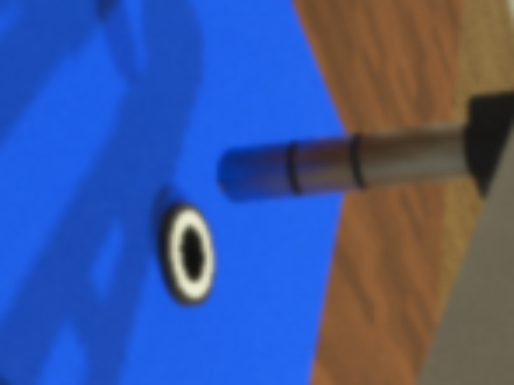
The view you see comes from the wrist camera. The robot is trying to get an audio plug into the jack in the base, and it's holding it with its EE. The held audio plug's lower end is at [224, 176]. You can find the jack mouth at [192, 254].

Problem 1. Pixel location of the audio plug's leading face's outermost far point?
[232, 176]
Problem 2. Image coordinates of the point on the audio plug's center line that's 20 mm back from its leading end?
[389, 158]
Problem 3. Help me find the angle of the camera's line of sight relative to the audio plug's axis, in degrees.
65
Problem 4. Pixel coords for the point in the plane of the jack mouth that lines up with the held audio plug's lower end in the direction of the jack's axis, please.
[176, 181]
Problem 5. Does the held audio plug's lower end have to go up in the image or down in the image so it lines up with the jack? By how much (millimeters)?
8.6 mm down
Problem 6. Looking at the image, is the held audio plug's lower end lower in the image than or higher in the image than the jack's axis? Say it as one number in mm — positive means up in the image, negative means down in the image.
8.6
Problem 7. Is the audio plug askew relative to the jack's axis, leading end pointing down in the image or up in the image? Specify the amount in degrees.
0 degrees
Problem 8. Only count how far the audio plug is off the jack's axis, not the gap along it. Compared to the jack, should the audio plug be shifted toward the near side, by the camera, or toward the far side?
Toward the far side, 2.3 mm.
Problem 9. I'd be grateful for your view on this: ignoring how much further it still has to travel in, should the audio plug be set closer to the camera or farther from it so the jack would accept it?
farther
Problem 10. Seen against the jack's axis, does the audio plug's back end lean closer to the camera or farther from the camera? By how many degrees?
0 degrees
